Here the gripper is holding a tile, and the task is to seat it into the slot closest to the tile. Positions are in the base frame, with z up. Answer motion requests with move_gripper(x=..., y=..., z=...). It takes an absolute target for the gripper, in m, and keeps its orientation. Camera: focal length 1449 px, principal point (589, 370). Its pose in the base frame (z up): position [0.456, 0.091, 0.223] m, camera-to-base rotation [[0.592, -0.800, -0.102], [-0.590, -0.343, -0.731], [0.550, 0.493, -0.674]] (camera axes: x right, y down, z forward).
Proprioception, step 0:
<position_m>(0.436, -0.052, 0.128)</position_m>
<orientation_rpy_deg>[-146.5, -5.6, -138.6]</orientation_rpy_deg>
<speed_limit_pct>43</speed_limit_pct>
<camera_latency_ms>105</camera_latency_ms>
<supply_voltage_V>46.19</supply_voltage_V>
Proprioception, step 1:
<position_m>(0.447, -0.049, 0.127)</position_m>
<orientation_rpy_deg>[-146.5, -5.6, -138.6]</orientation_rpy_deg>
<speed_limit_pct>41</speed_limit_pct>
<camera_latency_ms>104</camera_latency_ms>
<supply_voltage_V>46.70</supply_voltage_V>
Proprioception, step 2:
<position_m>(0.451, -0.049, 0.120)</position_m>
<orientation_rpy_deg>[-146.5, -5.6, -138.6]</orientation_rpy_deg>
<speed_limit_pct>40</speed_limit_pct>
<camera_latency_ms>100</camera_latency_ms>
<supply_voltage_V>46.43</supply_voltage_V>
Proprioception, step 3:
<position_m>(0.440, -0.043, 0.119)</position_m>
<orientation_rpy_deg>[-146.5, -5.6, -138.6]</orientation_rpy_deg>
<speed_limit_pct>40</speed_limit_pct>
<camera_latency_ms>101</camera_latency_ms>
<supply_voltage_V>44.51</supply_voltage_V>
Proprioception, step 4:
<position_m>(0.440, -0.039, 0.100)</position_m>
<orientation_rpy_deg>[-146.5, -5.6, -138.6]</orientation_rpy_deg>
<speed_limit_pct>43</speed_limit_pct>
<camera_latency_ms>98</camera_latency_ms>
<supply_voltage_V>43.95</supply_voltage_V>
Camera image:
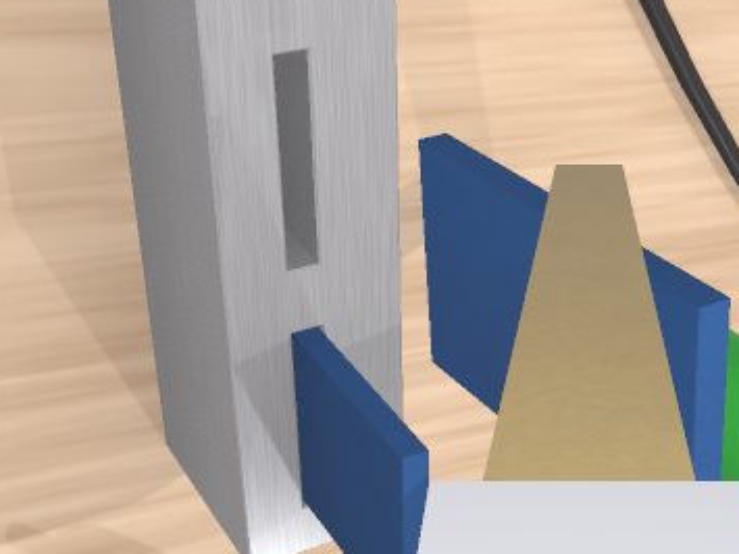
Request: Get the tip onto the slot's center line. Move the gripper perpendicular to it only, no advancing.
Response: move_gripper(x=0.437, y=-0.029, z=0.100)
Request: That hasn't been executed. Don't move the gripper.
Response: move_gripper(x=0.440, y=-0.039, z=0.100)
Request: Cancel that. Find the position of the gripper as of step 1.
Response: (0.447, -0.049, 0.127)
